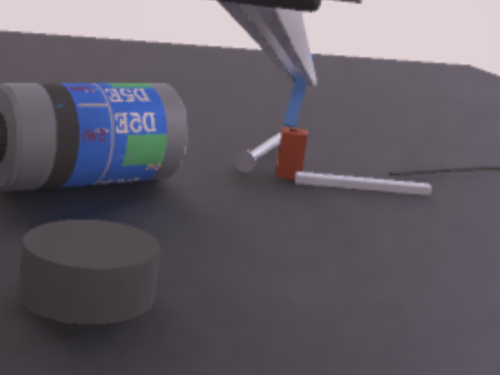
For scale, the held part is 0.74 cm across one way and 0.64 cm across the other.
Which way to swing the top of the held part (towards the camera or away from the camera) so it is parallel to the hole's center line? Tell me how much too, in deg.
Can't tell exactly from this view: somewhere between 27 degrees towards and 7 degrees away. I'd look again from closer, or from another side.
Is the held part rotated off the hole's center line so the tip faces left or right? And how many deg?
Left, 8 degrees
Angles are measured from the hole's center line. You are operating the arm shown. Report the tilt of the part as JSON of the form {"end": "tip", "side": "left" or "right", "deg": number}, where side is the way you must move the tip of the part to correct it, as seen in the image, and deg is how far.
{"end": "tip", "side": "right", "deg": 8}
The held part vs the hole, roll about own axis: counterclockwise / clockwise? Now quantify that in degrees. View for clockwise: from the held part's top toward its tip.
Can't tell exactly from this view: somewhere between 79 degrees clockwise and 14 degrees clockwise. I'd look again from closer, or from another side.
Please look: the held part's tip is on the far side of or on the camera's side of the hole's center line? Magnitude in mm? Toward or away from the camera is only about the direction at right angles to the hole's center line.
Can't tell exactly from this view: probably between 6.0 mm to the camera's side and 14.0 mm to the far side. I'd look again from closer, or from another side.
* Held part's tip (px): (288, 125)
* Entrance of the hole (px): (294, 130)
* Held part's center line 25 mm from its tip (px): (299, 83)
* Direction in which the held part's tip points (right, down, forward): [-0.26, 0.95, -0.19]
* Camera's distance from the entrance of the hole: 55.2 cm
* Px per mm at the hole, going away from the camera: 0.4
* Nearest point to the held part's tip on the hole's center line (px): (295, 126)
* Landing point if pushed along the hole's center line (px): (287, 129)
